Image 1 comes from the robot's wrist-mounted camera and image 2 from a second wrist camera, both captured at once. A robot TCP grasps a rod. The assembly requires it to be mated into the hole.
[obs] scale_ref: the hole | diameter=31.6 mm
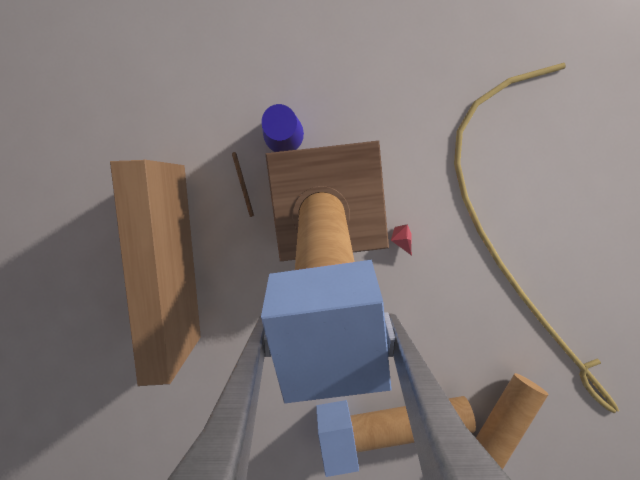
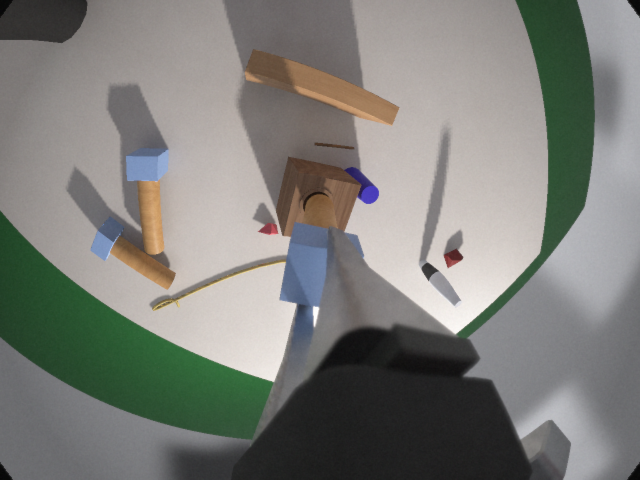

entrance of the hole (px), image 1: [321, 215]
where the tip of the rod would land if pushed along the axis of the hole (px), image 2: [318, 205]
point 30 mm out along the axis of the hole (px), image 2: [324, 217]

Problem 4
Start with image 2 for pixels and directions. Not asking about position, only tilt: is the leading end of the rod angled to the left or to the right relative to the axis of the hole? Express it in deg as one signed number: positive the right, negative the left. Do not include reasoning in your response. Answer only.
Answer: 15

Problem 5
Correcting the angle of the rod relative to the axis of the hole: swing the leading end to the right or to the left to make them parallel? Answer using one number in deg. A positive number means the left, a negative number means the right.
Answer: 15
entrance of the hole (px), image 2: [317, 205]
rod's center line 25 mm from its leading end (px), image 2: [319, 215]
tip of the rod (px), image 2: [319, 207]

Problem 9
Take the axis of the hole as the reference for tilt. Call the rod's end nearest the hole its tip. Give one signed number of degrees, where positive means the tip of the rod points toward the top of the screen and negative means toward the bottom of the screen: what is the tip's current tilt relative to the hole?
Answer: -8
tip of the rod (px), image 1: [321, 214]
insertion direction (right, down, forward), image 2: [-0.27, -0.53, 0.80]
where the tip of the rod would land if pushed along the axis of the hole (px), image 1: [321, 213]

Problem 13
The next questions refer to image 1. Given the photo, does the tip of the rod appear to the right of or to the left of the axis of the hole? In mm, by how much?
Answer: 0.1 mm right
